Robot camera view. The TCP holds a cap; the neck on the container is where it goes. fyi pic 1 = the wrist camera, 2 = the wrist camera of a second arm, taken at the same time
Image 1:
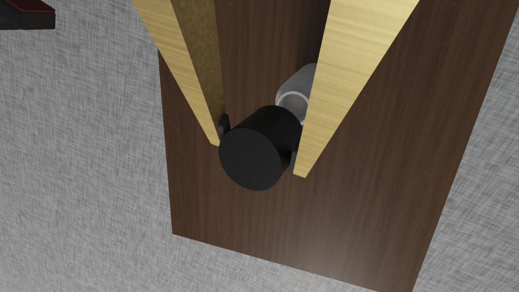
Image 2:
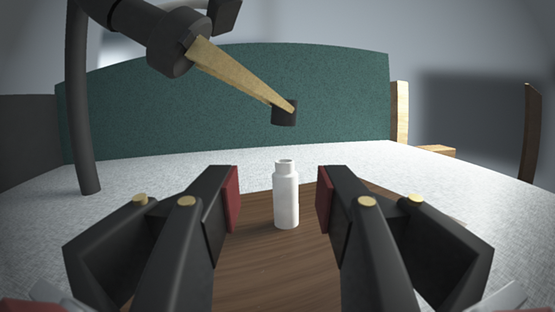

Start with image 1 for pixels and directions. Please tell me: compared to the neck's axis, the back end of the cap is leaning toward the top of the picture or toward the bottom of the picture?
Down
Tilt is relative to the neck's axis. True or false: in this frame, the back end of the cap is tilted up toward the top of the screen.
False
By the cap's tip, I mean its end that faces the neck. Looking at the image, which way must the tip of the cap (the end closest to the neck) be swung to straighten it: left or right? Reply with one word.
left
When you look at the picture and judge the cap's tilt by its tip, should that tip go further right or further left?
The tip should go further left.
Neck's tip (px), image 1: (293, 109)
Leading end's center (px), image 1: (275, 133)
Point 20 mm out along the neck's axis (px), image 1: (285, 119)
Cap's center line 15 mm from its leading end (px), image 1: (261, 147)
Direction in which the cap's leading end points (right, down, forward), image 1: [0.43, -0.42, 0.80]
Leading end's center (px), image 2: (282, 124)
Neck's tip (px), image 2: (284, 160)
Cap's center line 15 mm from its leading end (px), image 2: (284, 110)
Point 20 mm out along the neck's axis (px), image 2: (283, 142)
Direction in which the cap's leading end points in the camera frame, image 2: [-0.08, 0.94, 0.33]
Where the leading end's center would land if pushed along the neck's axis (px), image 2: (284, 160)
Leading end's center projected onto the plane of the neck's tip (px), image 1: (293, 109)
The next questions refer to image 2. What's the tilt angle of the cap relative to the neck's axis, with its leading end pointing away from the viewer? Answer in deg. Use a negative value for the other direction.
6
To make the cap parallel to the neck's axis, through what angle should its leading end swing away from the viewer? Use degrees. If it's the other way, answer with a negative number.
-6
